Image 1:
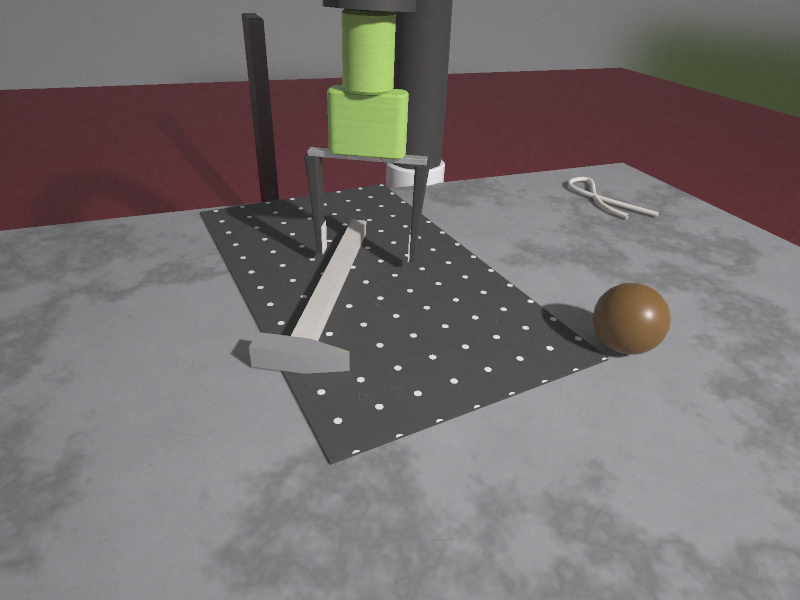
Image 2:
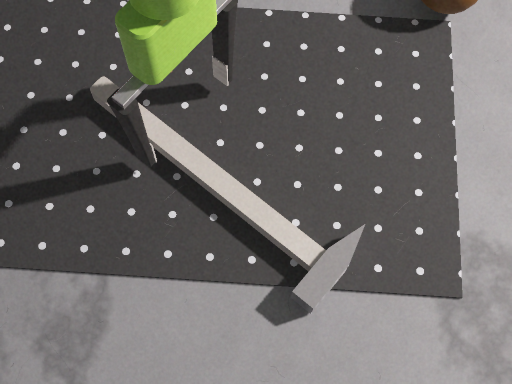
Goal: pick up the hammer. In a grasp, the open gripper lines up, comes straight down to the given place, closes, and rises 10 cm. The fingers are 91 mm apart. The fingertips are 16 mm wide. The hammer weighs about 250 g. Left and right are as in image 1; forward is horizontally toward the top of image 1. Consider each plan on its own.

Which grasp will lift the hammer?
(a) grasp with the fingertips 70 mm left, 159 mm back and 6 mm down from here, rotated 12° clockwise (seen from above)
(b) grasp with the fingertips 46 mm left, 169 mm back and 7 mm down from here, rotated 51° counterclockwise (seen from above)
(b)
